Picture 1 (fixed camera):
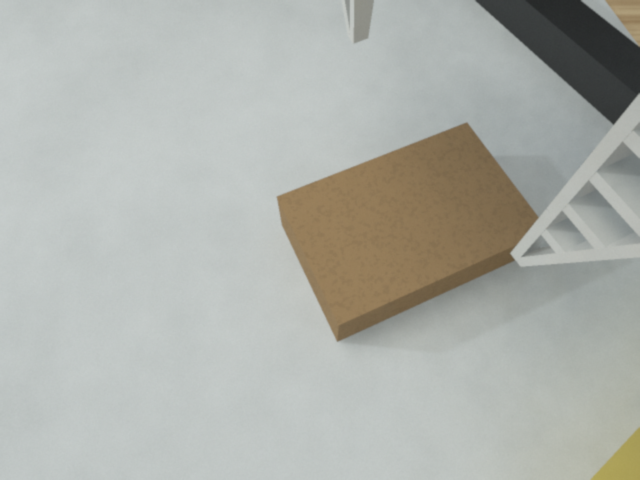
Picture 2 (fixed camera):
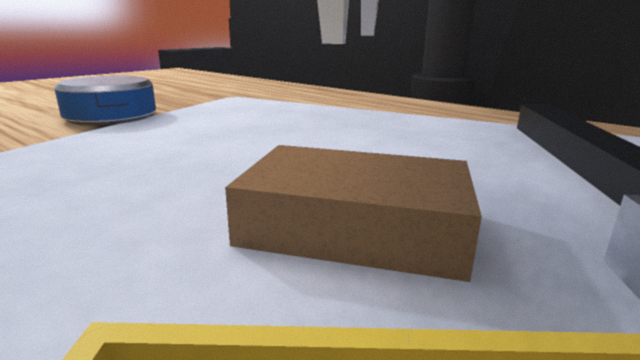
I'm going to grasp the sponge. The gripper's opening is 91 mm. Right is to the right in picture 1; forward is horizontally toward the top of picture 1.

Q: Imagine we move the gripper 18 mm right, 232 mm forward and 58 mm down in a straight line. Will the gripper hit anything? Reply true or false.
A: false
